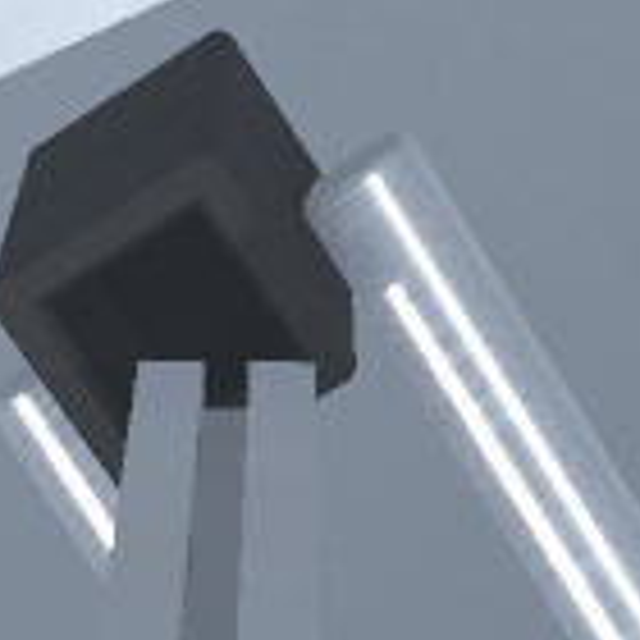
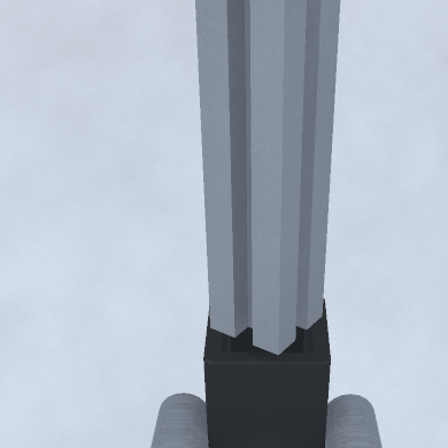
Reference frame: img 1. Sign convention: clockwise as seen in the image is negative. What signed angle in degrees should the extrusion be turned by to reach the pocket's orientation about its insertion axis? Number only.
34
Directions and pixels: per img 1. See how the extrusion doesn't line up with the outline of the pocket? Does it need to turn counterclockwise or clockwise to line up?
counterclockwise
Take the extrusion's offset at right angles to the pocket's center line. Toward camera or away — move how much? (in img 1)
7 mm toward the camera.
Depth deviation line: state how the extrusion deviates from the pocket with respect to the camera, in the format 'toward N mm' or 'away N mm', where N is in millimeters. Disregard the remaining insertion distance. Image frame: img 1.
away 7 mm
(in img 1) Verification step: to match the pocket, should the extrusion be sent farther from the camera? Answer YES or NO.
NO
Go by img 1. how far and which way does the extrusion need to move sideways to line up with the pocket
6 mm left
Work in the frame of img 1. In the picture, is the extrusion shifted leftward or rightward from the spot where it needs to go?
It's shifted rightward.
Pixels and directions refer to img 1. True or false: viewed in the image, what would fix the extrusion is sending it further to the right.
False
